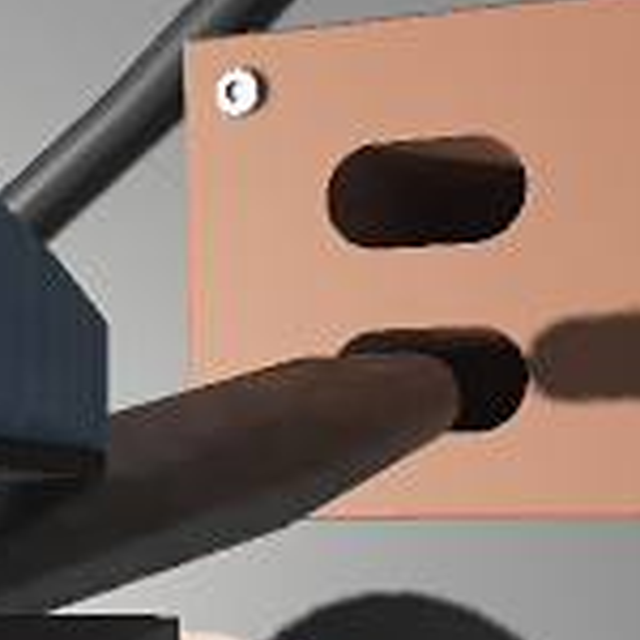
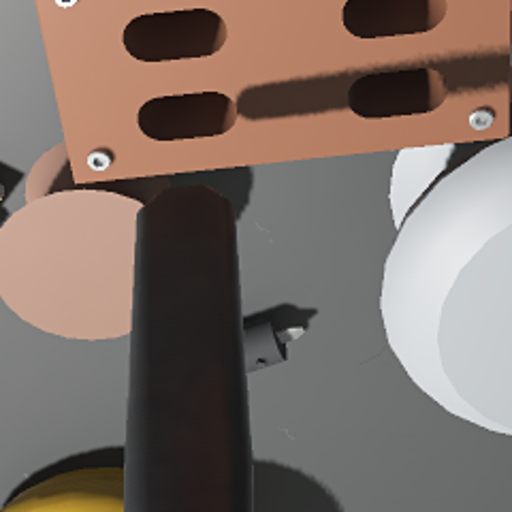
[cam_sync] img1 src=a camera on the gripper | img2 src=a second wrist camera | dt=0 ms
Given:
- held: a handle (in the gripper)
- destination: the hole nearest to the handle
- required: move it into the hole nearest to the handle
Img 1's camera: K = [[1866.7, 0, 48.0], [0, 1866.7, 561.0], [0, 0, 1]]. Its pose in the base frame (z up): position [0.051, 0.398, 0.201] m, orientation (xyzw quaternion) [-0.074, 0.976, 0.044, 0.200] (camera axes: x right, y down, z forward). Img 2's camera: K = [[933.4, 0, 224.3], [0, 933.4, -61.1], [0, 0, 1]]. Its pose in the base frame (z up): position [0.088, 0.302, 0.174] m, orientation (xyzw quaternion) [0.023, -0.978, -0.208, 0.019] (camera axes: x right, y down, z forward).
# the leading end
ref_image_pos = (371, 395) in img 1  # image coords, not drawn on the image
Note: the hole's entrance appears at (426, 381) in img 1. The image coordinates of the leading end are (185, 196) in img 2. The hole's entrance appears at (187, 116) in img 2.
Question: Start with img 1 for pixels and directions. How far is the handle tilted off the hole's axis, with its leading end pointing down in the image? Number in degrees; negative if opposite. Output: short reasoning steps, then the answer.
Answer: Leading end at (371, 395)
50 mm back along its center line: (159, 484)
If it were straight, that would be at (151, 373)
The difference has a component of 111.6 px down in the image
At about 18.39 px/mm, that's 111.6 / 18.39 = 6.1 mm
Its back end leans asin(6.1 / 50) = 7° that way, so its leading end points up in the image
So: -7

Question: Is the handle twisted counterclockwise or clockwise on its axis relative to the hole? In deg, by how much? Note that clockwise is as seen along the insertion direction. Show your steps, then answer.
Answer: Across its leading end, its midline runs from (370, 368) to (372, 422)
Matched to the hole, that would run from (370, 368) to (372, 422)
So it's rolled about 0°
So: 0 degrees

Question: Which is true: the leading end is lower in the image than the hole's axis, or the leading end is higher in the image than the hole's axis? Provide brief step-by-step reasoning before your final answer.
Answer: Leading end at (371, 395), hole at (426, 381)
Gap along the axis ≈ 19.0 mm
Pushed straight in, it lands at (422, 401)
Its miss has a component of 20.1 px down in the image
Scale that way ≈ 11.38 px/mm
Offset = 20.1 / 11.38 = 1.8 mm
So: lower
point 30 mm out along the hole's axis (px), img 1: (339, 367)
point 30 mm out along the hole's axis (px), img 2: (185, 235)
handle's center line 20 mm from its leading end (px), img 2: (186, 303)
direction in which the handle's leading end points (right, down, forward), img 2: [-0.04, -0.51, 0.86]
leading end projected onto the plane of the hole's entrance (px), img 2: (186, 125)
